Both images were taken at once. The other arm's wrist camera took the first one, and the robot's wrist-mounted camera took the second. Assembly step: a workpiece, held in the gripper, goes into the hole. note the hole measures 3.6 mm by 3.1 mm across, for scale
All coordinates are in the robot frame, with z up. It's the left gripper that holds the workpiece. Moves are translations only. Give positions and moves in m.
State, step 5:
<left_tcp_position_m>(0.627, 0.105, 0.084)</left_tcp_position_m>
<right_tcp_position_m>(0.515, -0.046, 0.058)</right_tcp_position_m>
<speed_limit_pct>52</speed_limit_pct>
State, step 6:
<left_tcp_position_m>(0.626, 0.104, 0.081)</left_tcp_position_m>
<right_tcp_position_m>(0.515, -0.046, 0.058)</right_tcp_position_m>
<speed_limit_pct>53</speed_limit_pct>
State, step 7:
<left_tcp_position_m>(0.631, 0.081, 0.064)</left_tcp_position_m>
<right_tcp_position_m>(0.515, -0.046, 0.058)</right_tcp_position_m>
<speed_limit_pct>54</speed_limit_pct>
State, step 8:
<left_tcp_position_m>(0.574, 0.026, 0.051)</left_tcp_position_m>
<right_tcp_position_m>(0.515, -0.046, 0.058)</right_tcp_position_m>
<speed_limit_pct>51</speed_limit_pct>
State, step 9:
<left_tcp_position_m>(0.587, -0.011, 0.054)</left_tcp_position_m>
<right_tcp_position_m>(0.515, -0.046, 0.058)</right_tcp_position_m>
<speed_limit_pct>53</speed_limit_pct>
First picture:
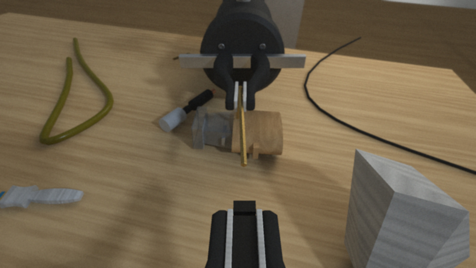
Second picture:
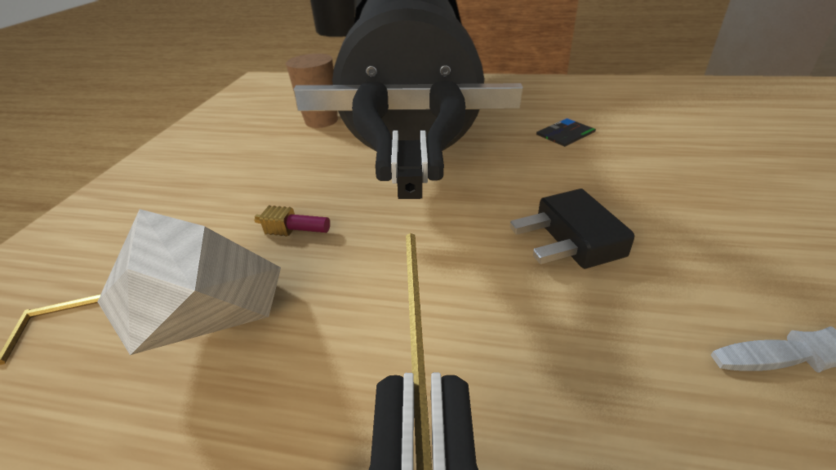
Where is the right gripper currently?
(0.515, -0.046, 0.058)
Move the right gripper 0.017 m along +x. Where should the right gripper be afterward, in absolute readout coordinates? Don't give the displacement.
(0.532, -0.046, 0.058)
